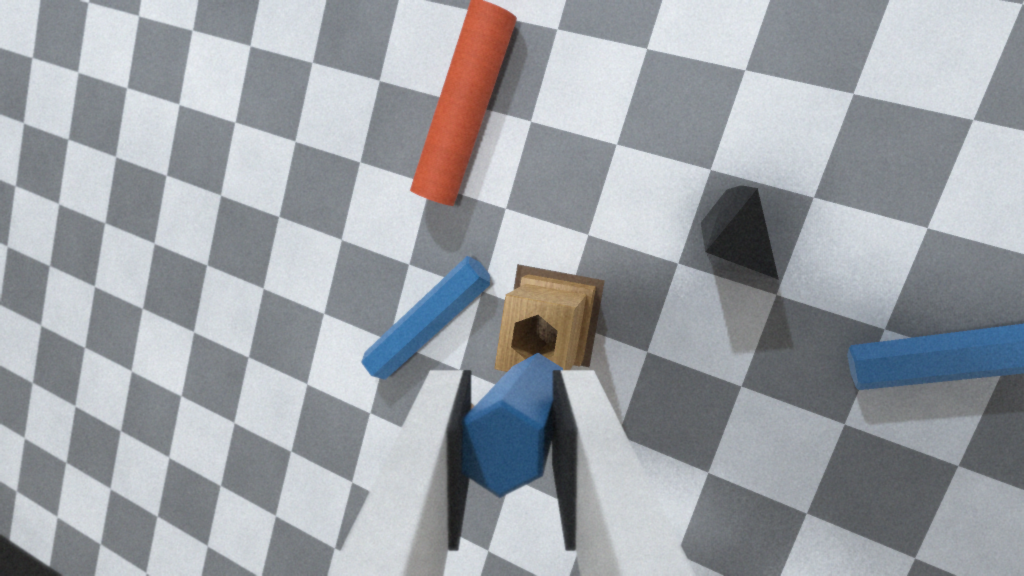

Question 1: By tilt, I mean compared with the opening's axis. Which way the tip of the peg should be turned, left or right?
It should be turned to the right.
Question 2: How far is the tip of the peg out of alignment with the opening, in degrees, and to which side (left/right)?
5.0 degrees, left
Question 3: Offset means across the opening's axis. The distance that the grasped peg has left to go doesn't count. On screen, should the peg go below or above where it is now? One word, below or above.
above
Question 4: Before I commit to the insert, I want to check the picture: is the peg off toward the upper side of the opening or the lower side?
It's off toward the lower side in the picture.
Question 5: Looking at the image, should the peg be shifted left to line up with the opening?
Yes
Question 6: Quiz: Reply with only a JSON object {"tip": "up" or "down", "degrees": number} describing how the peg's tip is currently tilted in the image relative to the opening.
{"tip": "down", "degrees": 5.9}
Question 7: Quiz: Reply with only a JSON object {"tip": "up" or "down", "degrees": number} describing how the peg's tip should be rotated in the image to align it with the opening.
{"tip": "up", "degrees": 5.9}
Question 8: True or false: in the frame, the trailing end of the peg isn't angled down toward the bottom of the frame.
True
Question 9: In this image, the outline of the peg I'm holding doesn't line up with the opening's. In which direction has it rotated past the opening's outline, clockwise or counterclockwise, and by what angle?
Counterclockwise, 8.7°.
